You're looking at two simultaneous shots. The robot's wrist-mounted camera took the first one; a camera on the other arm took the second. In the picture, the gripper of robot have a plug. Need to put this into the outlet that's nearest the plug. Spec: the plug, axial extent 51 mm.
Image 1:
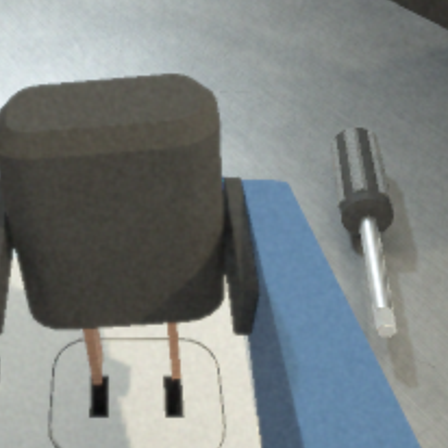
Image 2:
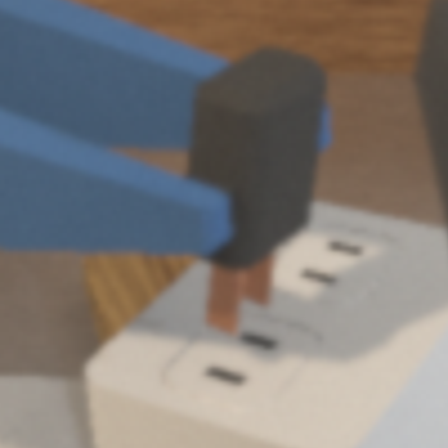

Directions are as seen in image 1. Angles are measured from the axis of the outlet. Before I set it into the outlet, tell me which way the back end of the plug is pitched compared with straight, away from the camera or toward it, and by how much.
Away from the camera by 8°

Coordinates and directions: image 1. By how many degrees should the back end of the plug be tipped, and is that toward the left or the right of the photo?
6°, toward the right.

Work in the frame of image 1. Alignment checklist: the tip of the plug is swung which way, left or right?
right
